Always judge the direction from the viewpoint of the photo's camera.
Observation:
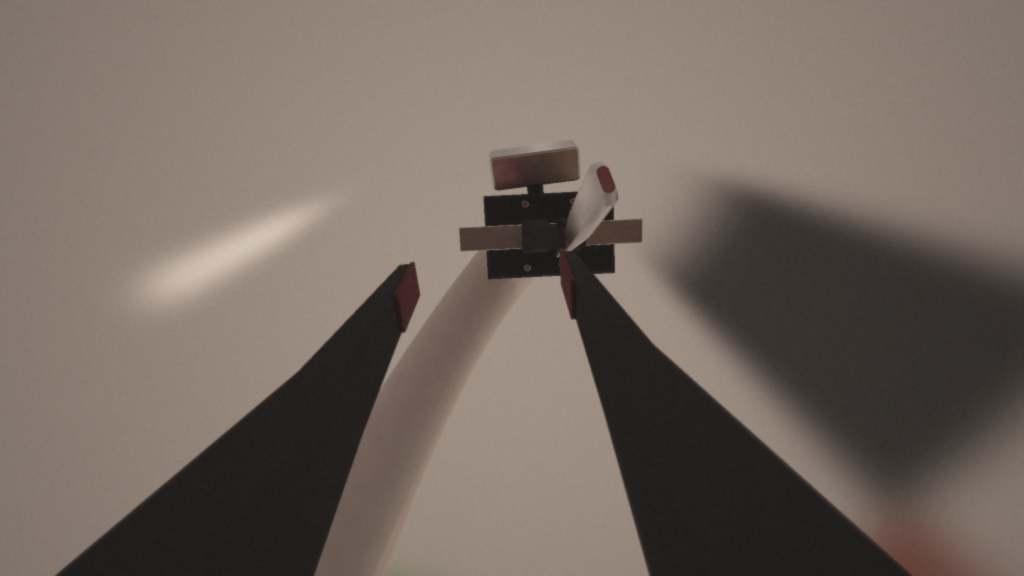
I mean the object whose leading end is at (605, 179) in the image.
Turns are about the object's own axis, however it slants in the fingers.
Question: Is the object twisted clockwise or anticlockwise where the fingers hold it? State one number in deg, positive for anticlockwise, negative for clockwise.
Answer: 16
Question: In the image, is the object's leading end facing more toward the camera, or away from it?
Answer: Toward
